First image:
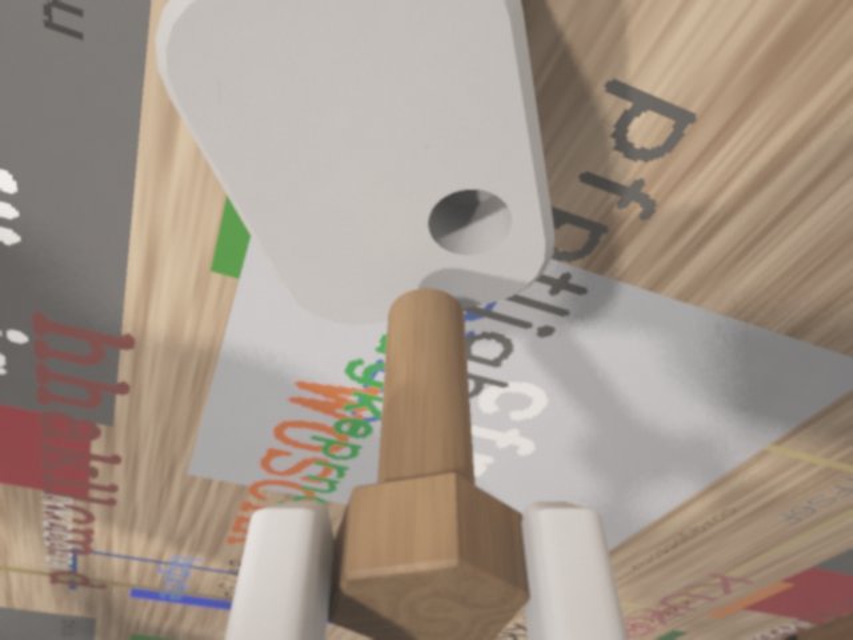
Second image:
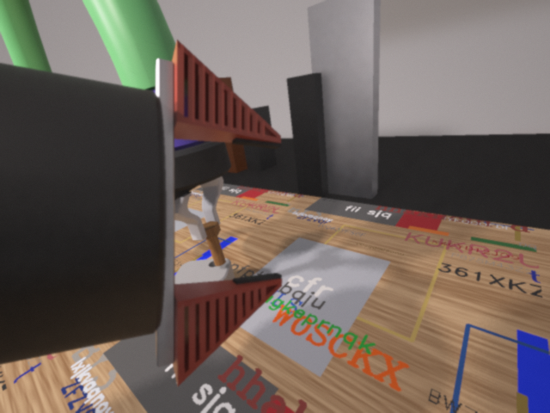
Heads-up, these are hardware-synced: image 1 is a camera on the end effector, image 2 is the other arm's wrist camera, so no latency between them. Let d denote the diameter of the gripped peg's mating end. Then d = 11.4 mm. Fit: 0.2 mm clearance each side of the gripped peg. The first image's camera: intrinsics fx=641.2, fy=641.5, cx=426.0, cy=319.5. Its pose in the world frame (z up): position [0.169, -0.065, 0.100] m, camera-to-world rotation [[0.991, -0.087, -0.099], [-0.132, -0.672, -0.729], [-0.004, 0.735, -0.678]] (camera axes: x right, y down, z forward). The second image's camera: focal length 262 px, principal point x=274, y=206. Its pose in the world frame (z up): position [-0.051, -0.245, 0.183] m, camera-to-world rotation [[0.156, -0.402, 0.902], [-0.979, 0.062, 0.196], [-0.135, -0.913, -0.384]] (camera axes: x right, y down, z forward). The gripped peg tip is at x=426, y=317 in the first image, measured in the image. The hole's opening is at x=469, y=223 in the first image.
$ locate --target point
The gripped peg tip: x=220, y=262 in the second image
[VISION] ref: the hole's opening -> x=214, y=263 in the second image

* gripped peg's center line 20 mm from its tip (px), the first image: x=426, y=424
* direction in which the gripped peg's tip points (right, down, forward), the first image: [0.00, -0.68, 0.73]
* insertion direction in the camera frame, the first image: [0.00, -0.74, 0.68]
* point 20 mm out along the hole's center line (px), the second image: x=209, y=247
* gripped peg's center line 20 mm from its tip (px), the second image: x=214, y=246
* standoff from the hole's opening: 6 mm
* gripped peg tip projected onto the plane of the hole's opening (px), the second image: x=221, y=268
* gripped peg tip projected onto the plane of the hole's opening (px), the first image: x=426, y=287

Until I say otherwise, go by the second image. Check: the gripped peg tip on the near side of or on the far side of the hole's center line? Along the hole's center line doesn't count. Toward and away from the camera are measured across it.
near side

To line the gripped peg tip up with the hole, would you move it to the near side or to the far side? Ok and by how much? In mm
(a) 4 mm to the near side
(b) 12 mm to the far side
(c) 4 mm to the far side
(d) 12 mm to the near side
b

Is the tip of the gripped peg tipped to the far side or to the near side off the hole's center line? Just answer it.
near side

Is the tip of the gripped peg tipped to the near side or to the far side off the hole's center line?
near side

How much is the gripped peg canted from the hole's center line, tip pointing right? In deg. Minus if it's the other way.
4

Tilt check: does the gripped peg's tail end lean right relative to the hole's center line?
no

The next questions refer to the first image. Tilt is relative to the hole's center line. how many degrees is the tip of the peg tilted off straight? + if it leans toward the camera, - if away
-5°

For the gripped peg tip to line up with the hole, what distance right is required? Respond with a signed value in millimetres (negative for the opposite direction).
7

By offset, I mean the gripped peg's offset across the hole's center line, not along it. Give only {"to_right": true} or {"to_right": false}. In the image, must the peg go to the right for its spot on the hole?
{"to_right": true}
